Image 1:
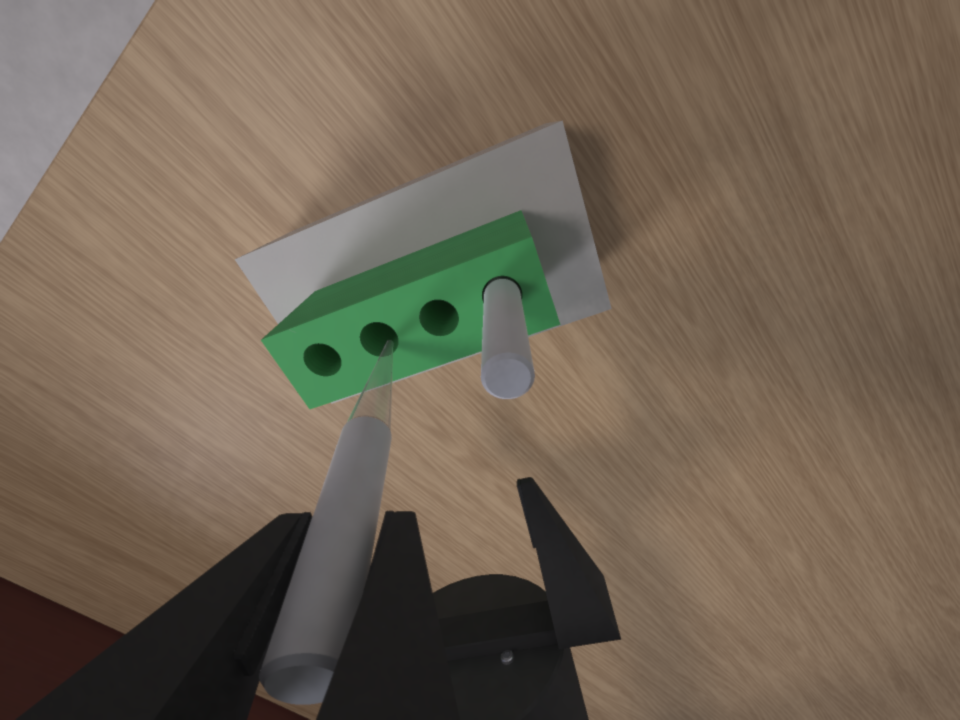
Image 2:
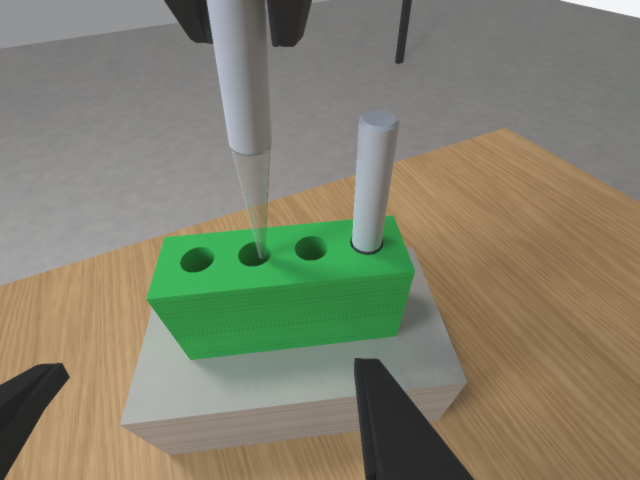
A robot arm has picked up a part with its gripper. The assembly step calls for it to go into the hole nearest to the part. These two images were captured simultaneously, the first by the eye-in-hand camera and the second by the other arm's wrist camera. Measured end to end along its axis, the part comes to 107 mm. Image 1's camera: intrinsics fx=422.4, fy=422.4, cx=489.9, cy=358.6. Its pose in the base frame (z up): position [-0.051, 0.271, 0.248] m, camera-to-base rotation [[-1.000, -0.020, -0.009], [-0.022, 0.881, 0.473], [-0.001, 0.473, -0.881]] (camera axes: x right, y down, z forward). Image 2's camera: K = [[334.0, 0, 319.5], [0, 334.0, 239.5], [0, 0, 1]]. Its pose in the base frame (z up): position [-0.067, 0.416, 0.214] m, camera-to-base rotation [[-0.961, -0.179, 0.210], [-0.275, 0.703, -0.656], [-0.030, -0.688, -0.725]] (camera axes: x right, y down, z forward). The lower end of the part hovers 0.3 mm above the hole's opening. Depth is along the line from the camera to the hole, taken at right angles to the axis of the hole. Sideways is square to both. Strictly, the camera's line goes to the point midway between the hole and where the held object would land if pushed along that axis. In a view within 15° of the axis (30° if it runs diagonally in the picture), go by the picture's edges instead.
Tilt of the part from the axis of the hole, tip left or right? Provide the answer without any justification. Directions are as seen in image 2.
Left
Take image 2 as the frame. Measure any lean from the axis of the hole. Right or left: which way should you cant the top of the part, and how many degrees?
Left, 5 degrees
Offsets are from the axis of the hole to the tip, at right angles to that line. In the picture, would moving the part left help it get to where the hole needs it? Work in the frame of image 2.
Yes
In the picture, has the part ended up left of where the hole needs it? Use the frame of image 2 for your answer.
No
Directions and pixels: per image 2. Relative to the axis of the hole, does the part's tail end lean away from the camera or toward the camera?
Toward
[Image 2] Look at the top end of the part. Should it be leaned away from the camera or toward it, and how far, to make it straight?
Away from the camera, 3 degrees
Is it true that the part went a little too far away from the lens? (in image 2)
No
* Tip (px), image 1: (390,342)
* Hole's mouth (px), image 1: (379,339)
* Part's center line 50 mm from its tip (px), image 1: (368,429)
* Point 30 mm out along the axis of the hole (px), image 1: (355,383)
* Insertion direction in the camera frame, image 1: [0.00, -0.47, 0.88]
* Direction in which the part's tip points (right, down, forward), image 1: [-0.10, -0.47, 0.88]
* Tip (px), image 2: (262,256)
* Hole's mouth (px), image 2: (254,253)
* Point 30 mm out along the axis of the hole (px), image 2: (240,196)
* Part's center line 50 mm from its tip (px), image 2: (251,150)
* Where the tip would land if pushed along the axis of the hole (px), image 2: (262,257)
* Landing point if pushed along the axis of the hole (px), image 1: (390,342)
